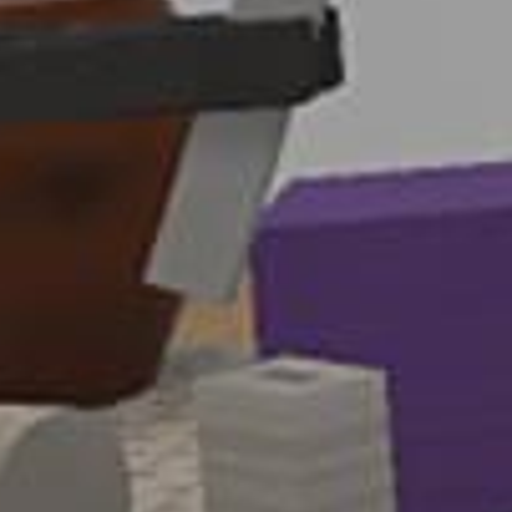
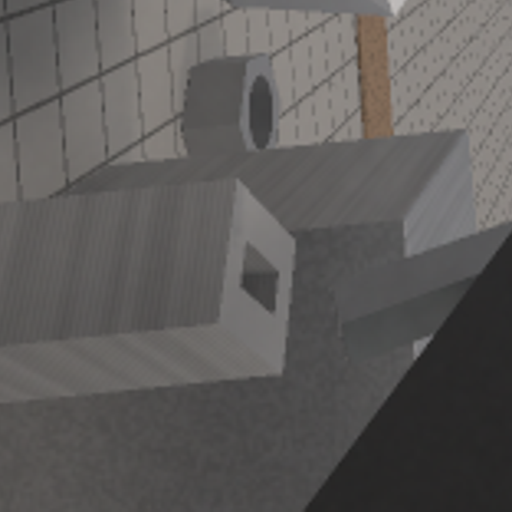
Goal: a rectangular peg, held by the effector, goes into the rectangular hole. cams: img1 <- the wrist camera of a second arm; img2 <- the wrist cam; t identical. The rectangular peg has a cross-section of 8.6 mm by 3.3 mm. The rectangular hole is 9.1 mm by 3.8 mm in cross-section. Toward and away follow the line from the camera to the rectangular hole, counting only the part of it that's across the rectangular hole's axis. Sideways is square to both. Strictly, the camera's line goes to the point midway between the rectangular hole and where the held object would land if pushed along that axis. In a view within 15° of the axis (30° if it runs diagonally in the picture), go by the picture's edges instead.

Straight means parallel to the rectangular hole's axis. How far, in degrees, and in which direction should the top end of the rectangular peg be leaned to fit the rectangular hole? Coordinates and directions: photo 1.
21.8° to the left
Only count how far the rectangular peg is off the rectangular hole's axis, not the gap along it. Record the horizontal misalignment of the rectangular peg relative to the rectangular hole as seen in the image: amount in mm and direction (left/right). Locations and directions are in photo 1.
9.1 mm left
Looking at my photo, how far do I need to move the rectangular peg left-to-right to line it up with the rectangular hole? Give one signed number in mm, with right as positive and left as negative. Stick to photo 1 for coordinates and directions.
+9.1 mm
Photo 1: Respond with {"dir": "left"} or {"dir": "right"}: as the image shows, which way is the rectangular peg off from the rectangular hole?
{"dir": "left"}
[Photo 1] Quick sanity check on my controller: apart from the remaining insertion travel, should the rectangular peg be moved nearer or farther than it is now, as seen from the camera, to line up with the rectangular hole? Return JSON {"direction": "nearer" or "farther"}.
{"direction": "nearer"}
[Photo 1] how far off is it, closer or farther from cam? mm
farther, 2.2 mm
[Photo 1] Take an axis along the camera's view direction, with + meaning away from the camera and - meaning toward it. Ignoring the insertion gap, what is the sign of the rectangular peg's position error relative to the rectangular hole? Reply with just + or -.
+
